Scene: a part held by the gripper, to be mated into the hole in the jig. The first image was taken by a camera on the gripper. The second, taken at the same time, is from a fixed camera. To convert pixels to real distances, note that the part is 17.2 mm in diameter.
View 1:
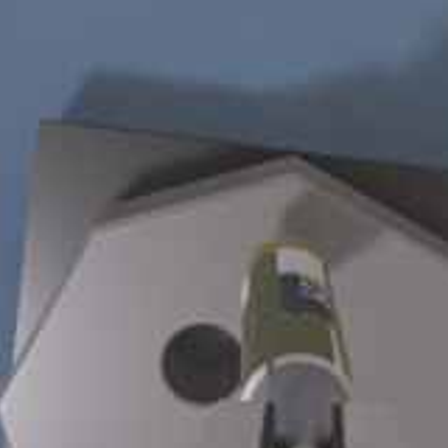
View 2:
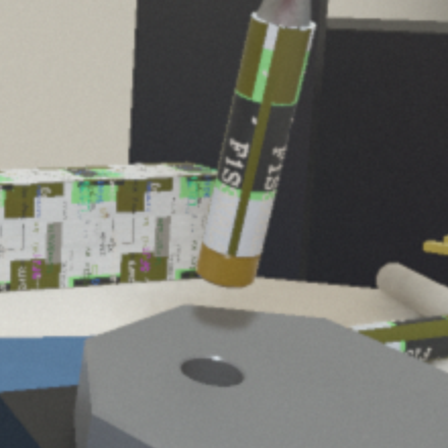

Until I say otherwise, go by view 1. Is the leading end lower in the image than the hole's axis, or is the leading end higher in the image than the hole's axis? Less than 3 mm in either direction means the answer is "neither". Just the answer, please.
higher
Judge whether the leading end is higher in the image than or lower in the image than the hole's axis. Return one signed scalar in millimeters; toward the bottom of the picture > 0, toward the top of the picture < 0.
-22.8
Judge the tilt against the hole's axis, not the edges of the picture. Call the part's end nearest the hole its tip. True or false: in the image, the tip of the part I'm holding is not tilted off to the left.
False
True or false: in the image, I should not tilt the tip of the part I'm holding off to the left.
True
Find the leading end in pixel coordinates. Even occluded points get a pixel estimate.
(286, 278)
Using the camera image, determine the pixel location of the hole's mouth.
(203, 365)
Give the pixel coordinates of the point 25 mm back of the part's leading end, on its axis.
(289, 312)
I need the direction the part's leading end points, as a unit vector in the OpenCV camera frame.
[-0.04, -0.15, 0.99]
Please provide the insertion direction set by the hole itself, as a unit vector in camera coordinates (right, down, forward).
[-0.01, -0.13, 0.99]
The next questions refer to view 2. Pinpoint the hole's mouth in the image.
(212, 370)
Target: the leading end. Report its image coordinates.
(224, 277)
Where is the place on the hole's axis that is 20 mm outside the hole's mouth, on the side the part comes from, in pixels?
(224, 305)
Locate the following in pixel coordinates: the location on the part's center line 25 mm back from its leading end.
(242, 197)
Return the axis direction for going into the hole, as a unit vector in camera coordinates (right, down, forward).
[-0.09, 0.90, 0.43]
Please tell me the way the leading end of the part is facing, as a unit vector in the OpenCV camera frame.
[-0.12, 0.89, 0.43]
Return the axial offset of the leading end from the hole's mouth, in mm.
16.5
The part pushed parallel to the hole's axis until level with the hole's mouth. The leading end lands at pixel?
(214, 328)
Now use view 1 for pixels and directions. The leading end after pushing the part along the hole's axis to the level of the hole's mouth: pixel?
(286, 259)
